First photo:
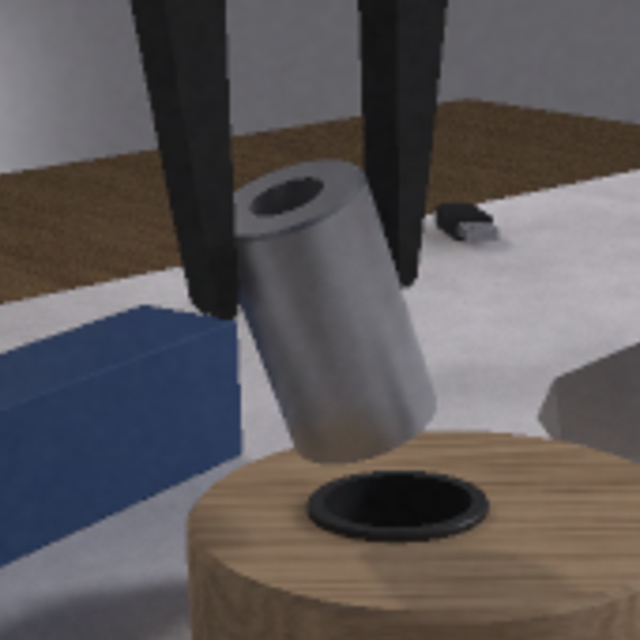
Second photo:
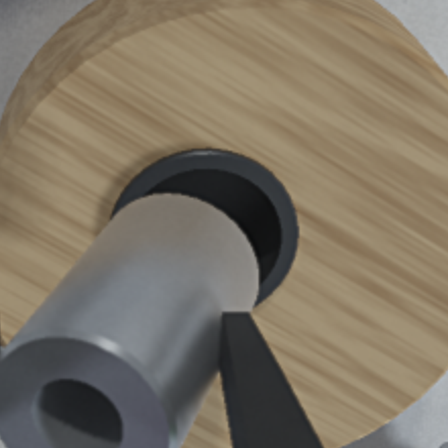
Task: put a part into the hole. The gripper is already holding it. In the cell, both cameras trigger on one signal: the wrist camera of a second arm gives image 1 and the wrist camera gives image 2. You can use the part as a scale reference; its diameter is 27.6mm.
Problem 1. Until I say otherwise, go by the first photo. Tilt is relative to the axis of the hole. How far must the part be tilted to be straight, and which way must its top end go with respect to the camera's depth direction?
11.9 degrees, top end away from the camera
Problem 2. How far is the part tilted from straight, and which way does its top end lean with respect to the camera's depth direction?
11.9 degrees, top end toward the camera
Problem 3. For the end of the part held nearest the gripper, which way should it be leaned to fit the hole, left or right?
right
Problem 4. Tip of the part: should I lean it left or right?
Left.
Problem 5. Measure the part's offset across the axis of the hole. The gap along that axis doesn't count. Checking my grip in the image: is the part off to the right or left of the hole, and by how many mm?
Left, 5.9 mm
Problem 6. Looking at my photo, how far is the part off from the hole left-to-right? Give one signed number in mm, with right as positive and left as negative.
-5.9 mm
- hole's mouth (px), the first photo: x=397, y=500
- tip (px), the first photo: x=364, y=421
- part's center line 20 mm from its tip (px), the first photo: x=331, y=327
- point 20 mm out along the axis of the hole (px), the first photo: x=397, y=397
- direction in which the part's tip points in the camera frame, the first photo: [0.30, 0.76, 0.57]
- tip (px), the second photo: x=177, y=270
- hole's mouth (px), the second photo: x=203, y=240
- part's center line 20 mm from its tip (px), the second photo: x=138, y=328
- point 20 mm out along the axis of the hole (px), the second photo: x=212, y=294
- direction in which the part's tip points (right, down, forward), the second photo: [0.37, -0.44, 0.82]
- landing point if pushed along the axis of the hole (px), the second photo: x=172, y=229
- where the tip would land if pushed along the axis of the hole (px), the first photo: x=365, y=502
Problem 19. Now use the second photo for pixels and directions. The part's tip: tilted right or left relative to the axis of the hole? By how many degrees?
right, 20.0°
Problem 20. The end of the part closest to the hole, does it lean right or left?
It leans right.
